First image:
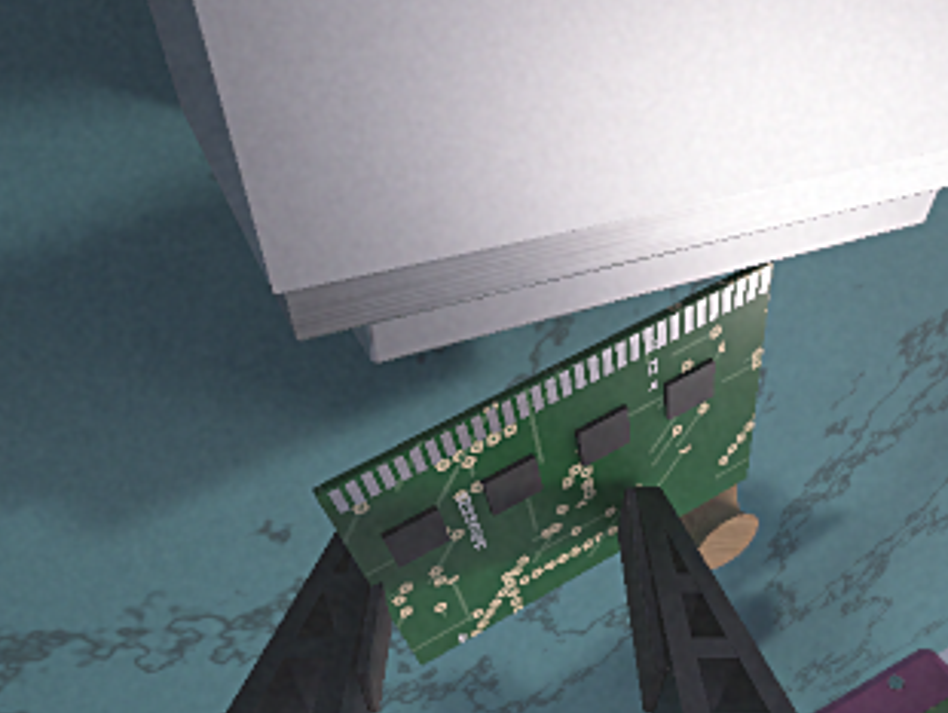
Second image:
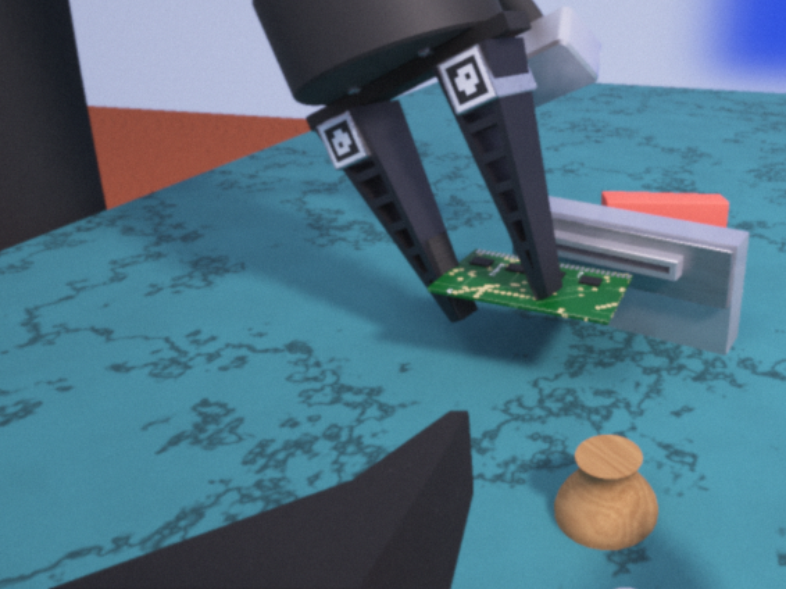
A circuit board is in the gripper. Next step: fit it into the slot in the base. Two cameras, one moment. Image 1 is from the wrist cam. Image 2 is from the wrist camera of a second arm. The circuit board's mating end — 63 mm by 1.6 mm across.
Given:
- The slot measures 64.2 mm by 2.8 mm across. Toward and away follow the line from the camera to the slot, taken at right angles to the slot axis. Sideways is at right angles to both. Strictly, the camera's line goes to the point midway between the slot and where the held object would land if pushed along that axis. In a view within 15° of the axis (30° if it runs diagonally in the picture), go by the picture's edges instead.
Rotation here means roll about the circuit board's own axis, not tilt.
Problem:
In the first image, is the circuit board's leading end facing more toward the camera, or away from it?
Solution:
Toward
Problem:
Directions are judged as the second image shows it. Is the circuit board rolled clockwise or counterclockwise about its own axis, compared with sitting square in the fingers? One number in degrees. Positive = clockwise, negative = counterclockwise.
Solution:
29
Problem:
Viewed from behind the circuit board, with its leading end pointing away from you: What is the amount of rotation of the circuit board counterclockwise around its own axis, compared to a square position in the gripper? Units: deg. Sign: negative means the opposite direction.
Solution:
-29
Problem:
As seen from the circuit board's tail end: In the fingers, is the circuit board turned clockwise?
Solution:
Yes
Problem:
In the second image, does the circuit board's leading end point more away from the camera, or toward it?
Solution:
Away
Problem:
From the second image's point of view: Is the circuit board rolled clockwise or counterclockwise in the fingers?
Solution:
Clockwise
